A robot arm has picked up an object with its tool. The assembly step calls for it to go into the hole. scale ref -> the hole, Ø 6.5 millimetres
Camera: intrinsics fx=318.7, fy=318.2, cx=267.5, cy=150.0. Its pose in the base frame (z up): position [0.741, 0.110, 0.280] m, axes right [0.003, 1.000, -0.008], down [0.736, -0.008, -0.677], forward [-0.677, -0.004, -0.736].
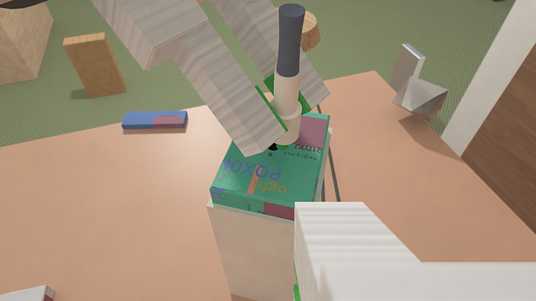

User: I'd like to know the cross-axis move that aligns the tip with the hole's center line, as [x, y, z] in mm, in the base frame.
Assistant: [-5.4, -3.9, 0.0]
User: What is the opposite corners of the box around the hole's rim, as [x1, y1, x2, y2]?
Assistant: [266, 140, 280, 150]
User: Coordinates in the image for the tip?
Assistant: [282, 145]
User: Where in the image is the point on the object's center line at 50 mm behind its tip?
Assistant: [289, 51]
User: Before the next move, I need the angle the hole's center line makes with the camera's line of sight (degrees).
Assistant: 44°
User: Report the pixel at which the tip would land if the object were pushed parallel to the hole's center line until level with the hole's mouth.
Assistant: [282, 153]
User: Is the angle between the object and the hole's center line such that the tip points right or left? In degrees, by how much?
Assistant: Left, 1°
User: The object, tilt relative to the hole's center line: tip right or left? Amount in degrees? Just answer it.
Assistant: Left, 1°
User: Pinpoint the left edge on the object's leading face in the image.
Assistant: [276, 145]
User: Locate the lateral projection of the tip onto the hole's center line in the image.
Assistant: [273, 137]
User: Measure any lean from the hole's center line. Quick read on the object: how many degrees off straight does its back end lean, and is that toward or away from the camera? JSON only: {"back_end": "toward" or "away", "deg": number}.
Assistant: {"back_end": "toward", "deg": 4}
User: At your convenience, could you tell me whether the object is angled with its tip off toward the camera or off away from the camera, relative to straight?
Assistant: Away
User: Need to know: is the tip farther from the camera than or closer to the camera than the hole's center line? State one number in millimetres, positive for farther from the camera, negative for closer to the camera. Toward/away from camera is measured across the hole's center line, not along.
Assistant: -5.3
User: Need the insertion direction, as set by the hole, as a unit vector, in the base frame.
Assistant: [0.00, 0.00, -1.00]
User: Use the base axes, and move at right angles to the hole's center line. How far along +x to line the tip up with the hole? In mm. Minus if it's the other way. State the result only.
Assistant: -5.4
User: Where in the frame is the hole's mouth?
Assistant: [273, 145]
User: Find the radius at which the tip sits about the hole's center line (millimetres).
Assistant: 6.7 mm
